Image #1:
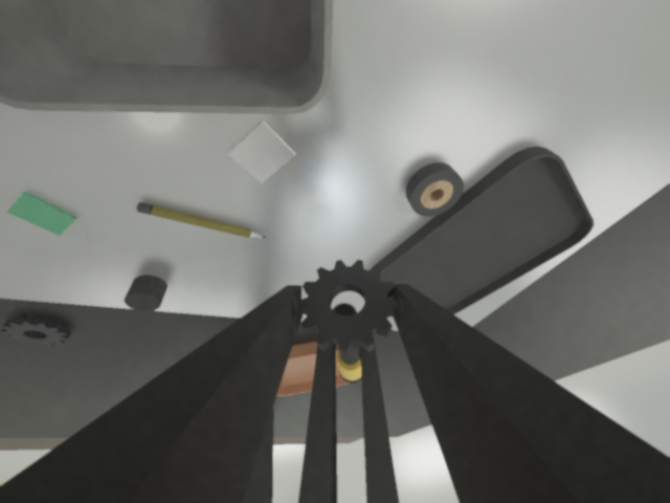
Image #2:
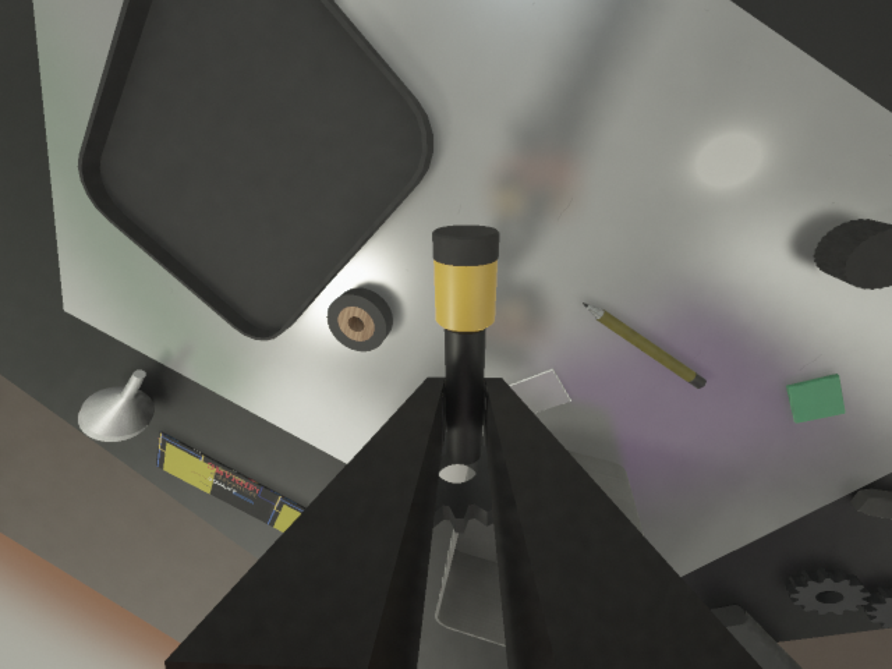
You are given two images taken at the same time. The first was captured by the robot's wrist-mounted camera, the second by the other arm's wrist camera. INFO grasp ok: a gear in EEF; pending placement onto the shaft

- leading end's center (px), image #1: (348, 306)
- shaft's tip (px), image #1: (343, 312)
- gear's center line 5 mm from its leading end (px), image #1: (347, 301)
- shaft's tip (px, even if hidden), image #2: (464, 455)
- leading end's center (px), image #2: (457, 466)
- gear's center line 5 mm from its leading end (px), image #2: (457, 475)
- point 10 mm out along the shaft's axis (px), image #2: (463, 473)
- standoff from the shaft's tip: 6 mm
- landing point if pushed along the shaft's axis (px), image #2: (456, 455)
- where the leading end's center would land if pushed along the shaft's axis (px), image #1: (349, 312)

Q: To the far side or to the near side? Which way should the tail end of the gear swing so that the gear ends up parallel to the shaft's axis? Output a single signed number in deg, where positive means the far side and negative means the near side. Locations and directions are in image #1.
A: 2.1

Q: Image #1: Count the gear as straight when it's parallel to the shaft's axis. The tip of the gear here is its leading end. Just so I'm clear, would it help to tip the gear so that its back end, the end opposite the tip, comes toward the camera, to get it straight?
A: No

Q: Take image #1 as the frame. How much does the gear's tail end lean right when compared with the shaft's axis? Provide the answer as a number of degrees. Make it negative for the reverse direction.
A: -1.3
